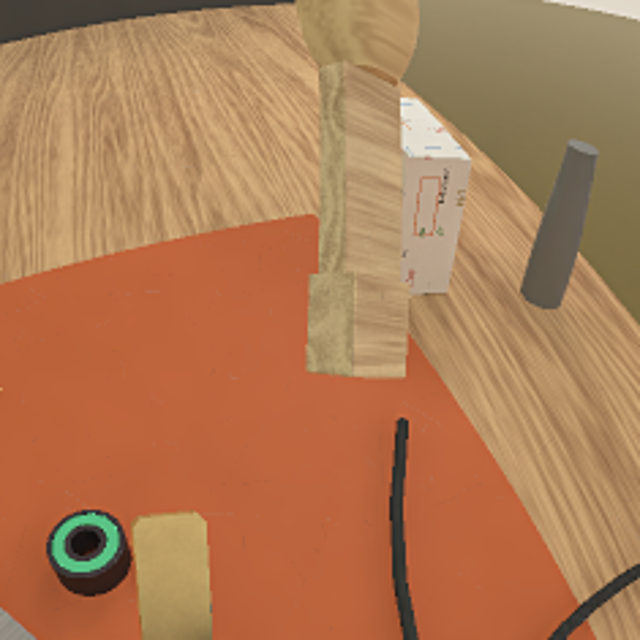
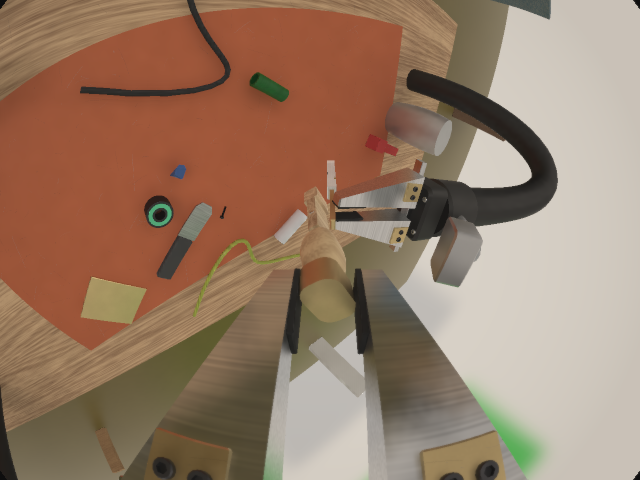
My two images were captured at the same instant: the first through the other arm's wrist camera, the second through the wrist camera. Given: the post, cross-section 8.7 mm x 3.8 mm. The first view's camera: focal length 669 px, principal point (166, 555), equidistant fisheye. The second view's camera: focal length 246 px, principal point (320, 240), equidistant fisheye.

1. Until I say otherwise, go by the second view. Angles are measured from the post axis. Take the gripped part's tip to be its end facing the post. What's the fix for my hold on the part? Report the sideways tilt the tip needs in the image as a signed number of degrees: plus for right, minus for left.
5.3°
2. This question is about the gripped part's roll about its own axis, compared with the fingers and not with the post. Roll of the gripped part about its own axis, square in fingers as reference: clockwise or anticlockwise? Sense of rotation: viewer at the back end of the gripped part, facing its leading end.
anticlockwise
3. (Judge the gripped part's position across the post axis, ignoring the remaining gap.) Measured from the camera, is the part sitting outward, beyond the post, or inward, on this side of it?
Inward
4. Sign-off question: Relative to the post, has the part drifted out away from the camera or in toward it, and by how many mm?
In toward the camera, 29.8 mm
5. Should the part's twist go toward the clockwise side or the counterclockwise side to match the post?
clockwise
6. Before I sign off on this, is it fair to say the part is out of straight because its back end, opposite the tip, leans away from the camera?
No
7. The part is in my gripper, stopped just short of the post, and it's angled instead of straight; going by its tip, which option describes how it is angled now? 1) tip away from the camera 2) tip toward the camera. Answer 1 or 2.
1
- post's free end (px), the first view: (167, 514)
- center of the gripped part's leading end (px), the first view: (356, 375)
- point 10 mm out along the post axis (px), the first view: (161, 431)
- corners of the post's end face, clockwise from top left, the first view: (138, 515), (193, 510), (196, 512), (139, 518)
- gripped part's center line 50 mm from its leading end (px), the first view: (360, 51)
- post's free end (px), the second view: (332, 225)
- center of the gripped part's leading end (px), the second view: (315, 198)
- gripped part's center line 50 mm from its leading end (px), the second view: (321, 243)
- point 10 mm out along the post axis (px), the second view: (333, 233)
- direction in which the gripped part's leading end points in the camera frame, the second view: [-0.07, -0.53, 0.84]
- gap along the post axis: 15.7 mm
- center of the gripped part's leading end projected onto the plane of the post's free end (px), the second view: (316, 187)
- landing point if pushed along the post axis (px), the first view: (360, 482)
